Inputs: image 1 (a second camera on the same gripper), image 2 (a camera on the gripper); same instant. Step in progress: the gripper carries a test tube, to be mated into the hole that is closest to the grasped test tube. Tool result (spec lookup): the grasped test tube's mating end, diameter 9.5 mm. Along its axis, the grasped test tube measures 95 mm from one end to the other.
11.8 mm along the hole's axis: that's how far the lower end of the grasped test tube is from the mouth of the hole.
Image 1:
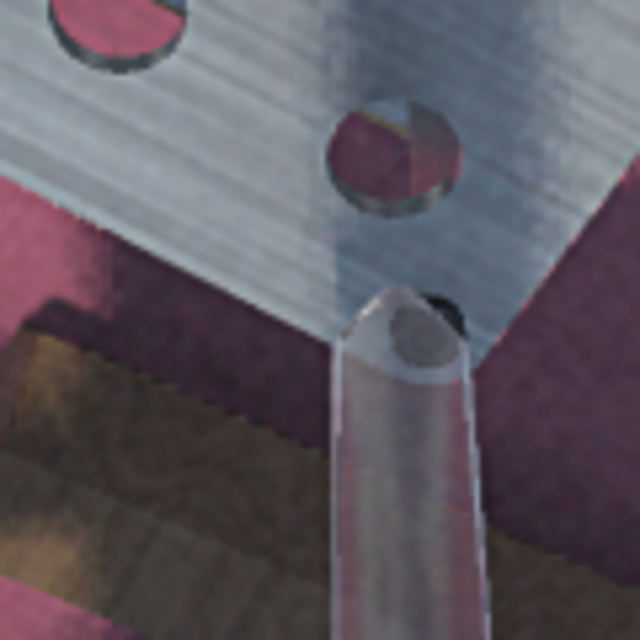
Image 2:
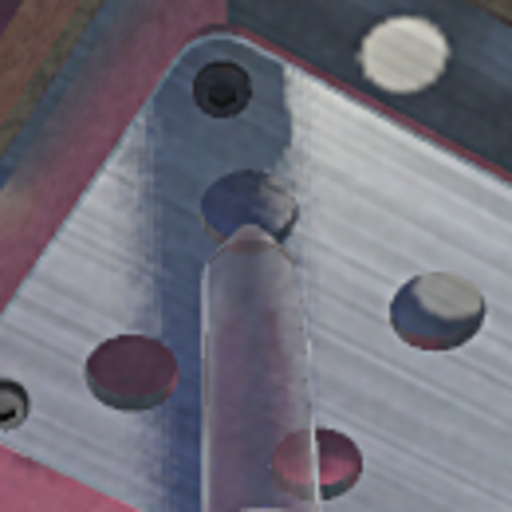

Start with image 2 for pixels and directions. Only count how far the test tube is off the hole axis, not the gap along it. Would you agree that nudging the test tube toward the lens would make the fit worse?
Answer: Yes
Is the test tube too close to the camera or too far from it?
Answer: Too close
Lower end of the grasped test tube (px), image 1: [397, 298]
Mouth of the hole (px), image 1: [394, 159]
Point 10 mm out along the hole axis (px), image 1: [396, 228]
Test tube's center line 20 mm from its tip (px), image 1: [404, 460]
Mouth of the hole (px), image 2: [248, 212]
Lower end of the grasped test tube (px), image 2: [250, 233]
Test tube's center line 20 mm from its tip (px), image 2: [255, 353]
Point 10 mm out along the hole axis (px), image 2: [250, 265]
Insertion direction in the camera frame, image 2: [0.00, -0.47, 0.88]
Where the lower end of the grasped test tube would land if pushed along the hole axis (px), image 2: [247, 172]
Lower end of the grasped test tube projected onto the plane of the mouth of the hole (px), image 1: [394, 215]
